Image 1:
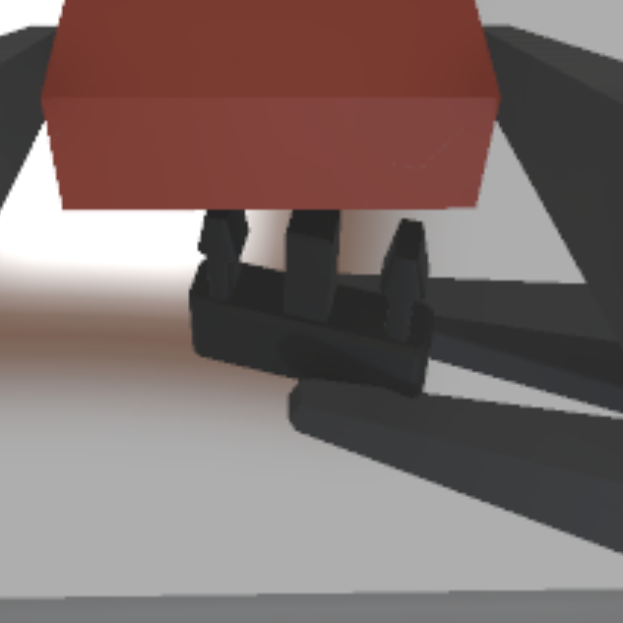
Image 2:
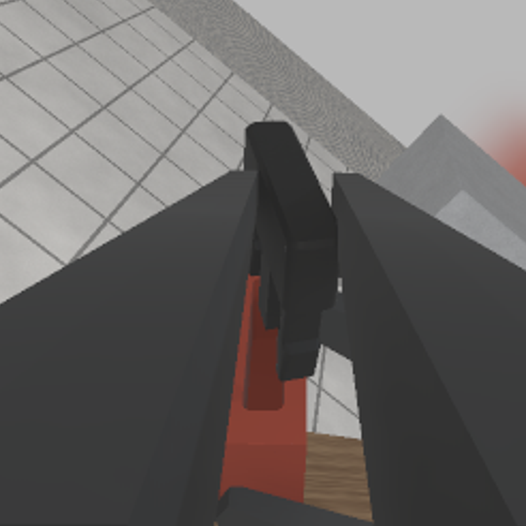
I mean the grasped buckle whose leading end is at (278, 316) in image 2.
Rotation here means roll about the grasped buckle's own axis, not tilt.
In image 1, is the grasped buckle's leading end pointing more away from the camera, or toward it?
Toward

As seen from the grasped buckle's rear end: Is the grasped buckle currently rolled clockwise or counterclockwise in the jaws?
Counterclockwise

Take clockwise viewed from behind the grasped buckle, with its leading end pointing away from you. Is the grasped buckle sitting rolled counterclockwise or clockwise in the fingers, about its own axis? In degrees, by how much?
Counterclockwise, 15.2 deg
